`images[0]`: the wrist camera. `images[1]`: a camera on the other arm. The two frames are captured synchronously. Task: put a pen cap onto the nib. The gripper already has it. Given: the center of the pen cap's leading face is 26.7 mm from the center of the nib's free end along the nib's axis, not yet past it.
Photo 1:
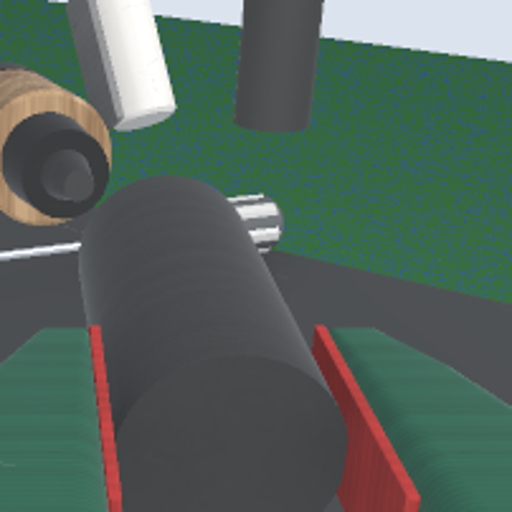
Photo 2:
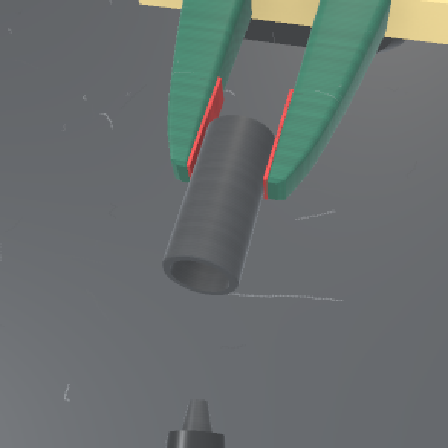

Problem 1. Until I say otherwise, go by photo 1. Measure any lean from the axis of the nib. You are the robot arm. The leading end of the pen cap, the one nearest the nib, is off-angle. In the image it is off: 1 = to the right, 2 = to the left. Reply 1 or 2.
1

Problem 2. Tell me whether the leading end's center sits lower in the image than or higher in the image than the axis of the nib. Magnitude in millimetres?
Lower, 1.5 mm

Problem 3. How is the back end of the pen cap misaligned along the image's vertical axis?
Tilted down

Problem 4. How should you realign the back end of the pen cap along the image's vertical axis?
Tilt it up

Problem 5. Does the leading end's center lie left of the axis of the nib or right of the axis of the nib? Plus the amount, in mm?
Right, 1.5 mm

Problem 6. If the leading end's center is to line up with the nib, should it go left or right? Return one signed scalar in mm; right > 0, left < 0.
-1.5

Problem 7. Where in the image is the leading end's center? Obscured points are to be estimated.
(163,256)

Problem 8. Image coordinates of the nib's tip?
(79,185)

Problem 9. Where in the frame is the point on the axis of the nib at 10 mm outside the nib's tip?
(102,204)

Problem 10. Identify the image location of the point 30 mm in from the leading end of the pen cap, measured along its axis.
(211,403)

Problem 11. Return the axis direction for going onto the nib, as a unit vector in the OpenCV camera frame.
[-0.23, -0.34, 0.91]

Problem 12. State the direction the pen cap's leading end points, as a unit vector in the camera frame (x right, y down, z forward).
[-0.03, -0.46, 0.89]

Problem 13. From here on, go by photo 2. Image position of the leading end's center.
(199,276)

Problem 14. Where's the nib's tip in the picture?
(198,401)

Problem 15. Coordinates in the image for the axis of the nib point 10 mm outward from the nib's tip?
(201,351)

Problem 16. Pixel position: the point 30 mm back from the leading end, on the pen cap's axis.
(232,166)

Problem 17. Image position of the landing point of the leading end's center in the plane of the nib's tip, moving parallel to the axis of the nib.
(192,402)

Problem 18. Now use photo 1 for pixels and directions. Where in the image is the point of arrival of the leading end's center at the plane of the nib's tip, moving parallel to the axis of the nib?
(90,197)
